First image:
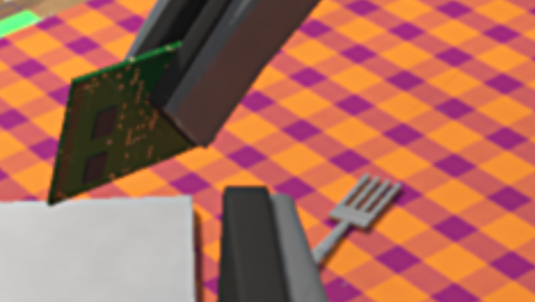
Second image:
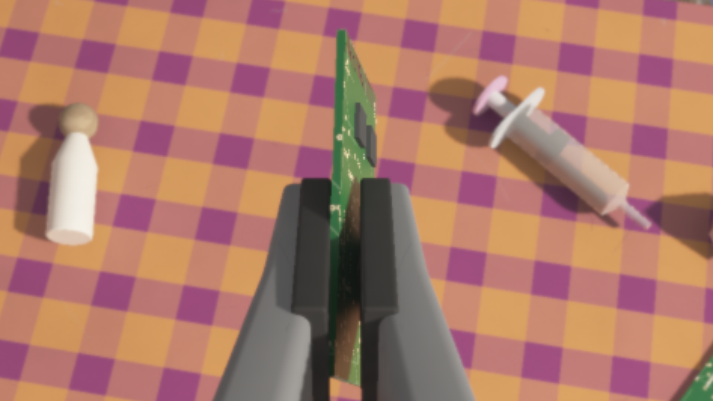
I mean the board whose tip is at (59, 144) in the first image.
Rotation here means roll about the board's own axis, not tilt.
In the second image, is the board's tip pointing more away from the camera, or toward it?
away
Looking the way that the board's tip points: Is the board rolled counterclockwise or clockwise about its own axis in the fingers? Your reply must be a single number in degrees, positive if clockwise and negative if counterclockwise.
-10
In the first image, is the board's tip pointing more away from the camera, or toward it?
toward
